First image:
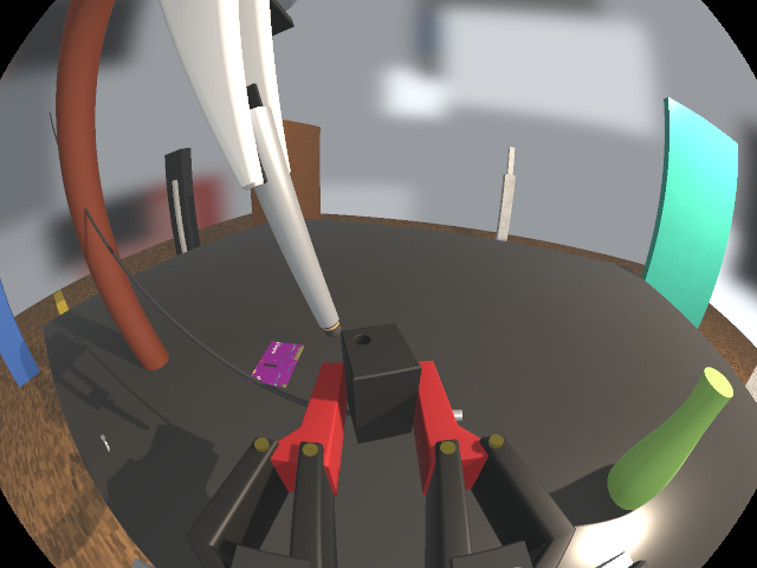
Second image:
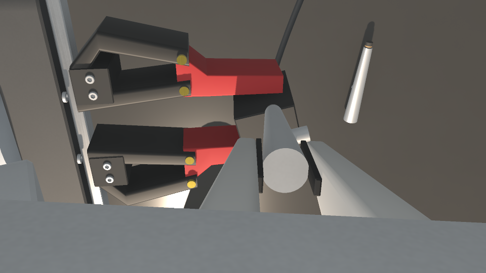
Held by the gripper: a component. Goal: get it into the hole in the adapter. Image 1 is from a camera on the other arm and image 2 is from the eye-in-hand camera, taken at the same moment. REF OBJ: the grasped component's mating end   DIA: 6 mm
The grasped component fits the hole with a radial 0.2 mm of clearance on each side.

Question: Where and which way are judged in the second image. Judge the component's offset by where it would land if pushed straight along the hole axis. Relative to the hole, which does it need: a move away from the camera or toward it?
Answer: away

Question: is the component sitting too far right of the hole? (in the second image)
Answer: no

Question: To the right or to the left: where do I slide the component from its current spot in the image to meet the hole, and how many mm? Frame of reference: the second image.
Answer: To the right, 1.9 mm

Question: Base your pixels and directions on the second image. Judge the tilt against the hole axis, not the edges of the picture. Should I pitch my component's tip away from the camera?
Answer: No.

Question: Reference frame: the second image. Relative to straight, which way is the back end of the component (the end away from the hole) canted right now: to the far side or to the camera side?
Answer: Camera side

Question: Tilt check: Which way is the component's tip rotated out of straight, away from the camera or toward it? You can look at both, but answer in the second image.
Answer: The tip is rotated 16° away from the camera.
